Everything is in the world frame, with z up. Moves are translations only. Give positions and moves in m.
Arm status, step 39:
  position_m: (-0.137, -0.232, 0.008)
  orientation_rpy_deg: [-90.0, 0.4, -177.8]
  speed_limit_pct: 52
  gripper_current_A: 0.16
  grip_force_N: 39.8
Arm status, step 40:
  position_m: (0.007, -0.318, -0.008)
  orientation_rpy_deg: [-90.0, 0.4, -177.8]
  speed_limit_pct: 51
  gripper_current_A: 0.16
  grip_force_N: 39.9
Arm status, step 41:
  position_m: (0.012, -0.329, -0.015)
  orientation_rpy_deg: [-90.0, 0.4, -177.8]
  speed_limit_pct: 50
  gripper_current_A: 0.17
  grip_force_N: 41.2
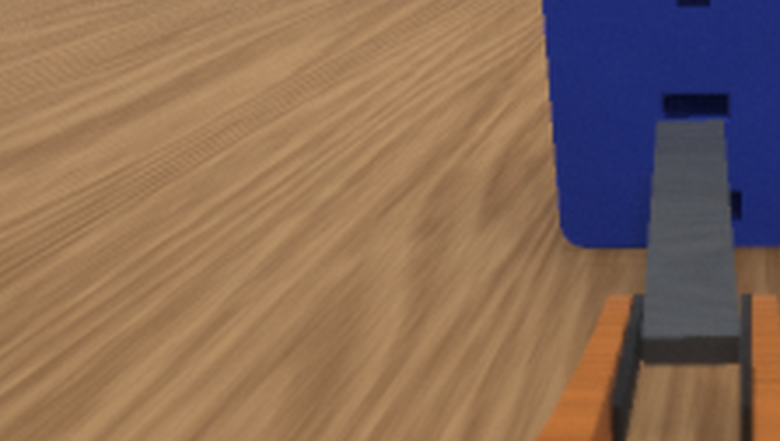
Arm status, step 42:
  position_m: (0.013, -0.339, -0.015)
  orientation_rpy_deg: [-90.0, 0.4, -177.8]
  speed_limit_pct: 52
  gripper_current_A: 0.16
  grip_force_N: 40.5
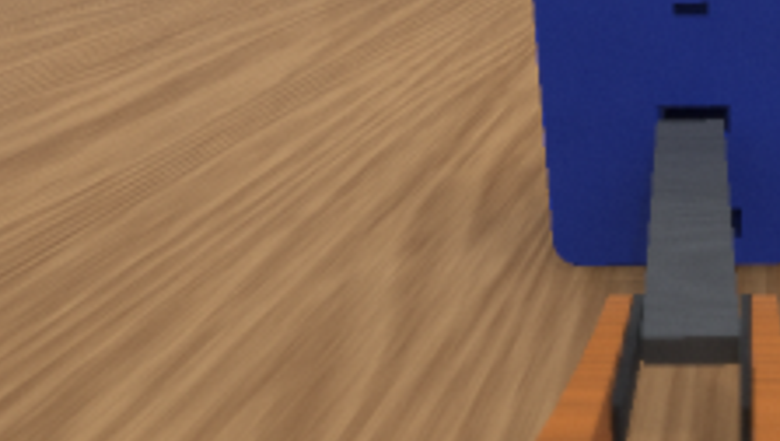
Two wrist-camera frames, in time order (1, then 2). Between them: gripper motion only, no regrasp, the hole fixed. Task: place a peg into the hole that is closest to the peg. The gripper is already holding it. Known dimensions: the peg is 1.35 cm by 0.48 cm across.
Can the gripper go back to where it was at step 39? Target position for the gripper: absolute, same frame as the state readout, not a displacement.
(-0.137, -0.232, 0.008)

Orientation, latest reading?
[-90.0, 0.4, -177.8]

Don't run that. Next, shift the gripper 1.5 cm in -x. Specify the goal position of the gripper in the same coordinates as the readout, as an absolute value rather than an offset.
(-0.002, -0.339, -0.015)
